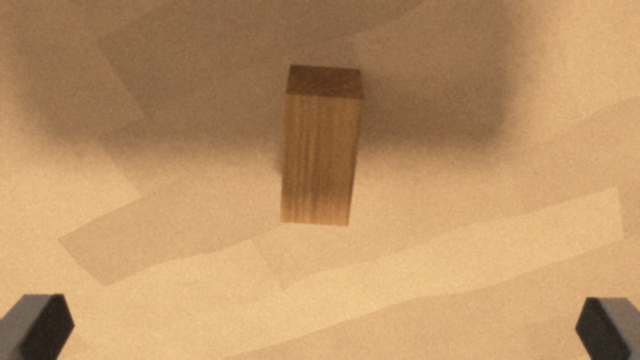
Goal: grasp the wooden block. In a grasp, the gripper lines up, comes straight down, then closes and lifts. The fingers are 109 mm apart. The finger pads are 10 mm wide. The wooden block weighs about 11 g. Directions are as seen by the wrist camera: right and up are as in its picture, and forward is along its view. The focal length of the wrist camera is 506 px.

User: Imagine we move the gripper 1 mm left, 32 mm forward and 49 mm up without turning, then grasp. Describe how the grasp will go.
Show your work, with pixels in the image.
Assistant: Open fingertips: (124, 104) and (518, 105)
Their height above the table: 12 mm
Way in: clear.
The fingers overlap it by 10 mm from their tips.
Width at the pads: 20 mm
Once gripped, the pads press on it head-on.
Weight: about 11 g
Center of mass: (319, 145), 13 mm horizontally from the middle of where it's gripped
The pads can hold that.
Answer: It's held firmly, and lifts cleanly.
